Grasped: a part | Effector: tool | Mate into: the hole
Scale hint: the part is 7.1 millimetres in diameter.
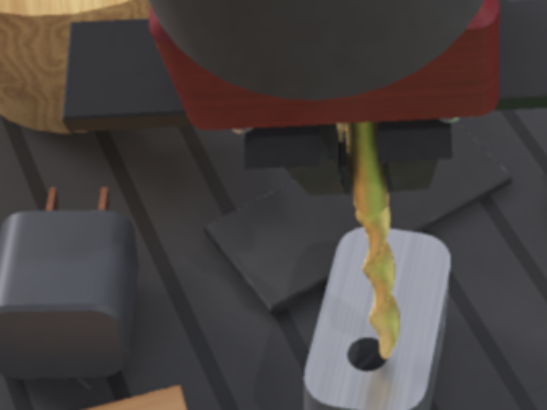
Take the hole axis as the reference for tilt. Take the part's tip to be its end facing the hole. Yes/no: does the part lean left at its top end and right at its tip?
yes

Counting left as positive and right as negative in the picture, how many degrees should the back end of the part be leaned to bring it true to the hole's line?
-5°

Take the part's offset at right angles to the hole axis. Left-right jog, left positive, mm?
4.3 mm

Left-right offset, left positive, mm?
-4.3 mm

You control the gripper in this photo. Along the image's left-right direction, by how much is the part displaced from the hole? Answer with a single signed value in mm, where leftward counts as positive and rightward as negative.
-4.3 mm

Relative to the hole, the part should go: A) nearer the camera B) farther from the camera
B

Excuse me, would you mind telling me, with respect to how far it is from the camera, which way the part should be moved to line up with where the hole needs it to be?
Farther from the camera

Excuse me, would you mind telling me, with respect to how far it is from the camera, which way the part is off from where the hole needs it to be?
Too near the camera
